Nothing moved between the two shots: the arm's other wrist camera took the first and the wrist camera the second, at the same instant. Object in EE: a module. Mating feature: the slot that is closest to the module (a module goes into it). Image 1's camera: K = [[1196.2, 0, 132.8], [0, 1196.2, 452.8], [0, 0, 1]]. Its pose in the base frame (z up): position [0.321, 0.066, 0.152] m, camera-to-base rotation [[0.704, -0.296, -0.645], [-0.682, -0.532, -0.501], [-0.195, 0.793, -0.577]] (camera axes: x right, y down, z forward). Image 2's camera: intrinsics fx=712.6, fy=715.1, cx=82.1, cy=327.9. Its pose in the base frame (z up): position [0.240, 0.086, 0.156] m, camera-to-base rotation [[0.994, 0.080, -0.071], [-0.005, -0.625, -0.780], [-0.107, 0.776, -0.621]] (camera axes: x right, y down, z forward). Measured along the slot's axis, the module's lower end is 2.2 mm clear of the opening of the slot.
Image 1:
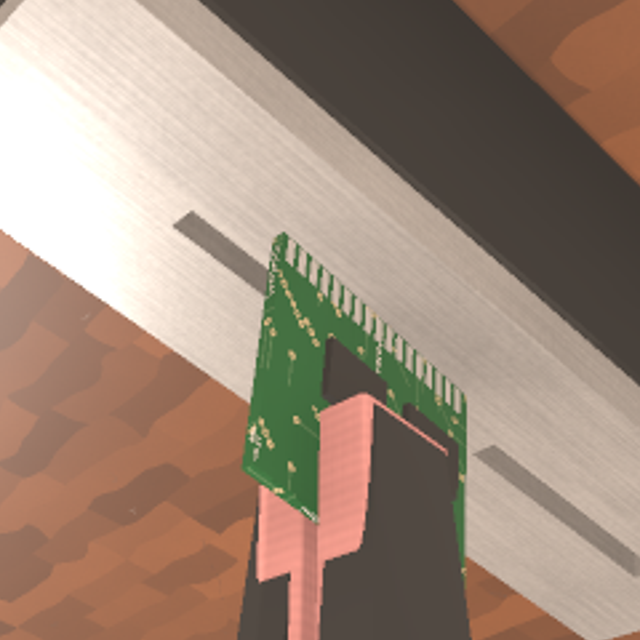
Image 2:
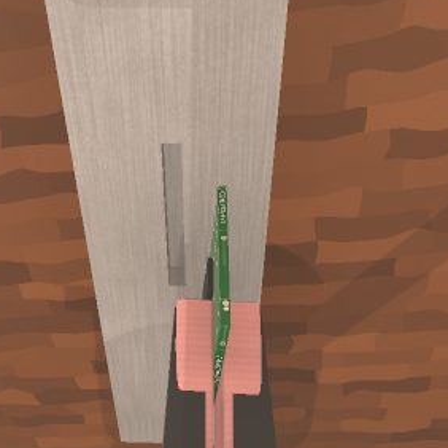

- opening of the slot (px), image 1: [296, 306]
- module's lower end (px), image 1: [375, 320]
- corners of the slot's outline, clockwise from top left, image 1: [171, 225], [191, 210], [410, 379], [388, 390]
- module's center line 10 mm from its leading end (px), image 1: [371, 385]
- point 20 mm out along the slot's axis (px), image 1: [275, 434]
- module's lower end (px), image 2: [211, 251]
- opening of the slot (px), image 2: [174, 221]
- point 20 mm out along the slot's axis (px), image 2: [171, 297]
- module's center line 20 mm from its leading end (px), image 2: [212, 331]
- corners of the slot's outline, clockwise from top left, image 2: [161, 143], [181, 142], [185, 285], [168, 285]
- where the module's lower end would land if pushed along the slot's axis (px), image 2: [211, 244]
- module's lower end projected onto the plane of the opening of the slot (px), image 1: [377, 307]

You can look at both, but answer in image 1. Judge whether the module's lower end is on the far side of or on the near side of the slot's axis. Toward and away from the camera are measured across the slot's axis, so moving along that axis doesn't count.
near side

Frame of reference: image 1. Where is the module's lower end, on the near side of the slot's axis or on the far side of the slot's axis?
near side

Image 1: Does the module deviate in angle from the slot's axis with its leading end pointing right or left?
left

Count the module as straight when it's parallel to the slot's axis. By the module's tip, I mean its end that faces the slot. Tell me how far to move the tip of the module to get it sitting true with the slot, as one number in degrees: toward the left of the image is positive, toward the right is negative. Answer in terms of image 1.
-2°

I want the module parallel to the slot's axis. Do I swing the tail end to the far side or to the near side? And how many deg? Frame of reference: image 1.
1° to the near side

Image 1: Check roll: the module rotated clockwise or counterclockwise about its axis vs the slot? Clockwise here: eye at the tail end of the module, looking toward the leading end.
clockwise

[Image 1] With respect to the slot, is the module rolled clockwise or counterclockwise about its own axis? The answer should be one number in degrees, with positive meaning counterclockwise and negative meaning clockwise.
-5

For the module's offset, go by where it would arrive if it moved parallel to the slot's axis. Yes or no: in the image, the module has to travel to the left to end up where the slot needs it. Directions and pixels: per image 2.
Yes

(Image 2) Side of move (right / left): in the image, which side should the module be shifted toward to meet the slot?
Left
